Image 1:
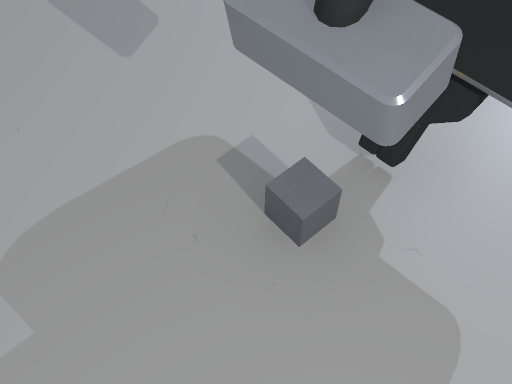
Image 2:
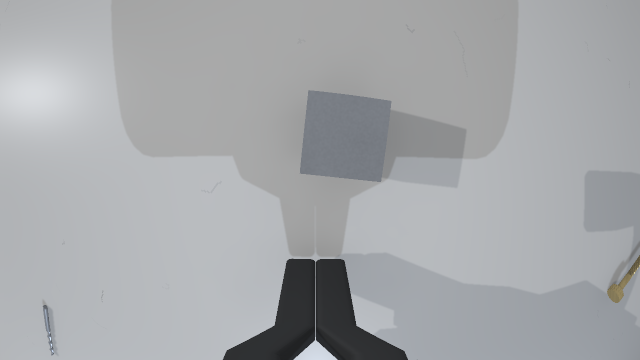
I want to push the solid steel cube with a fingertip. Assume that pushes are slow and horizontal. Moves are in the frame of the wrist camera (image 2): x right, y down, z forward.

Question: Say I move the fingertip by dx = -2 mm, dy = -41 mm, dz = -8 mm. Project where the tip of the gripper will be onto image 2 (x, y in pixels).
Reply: (308, 151)

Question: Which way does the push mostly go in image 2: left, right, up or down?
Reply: up

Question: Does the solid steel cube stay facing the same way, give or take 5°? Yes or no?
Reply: No
